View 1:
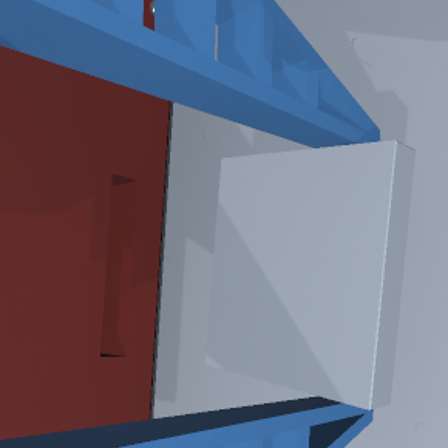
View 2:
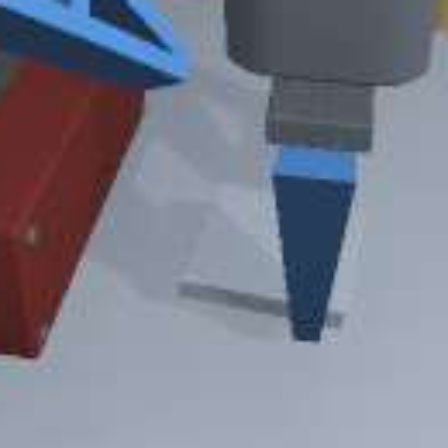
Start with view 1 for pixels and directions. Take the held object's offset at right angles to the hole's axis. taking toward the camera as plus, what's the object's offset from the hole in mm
-5.3 mm
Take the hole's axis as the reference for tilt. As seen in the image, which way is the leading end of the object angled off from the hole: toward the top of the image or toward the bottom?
top
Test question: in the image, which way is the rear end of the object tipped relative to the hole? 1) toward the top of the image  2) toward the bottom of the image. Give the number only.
2
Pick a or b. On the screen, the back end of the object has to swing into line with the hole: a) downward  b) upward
b
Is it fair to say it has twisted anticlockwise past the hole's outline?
Yes
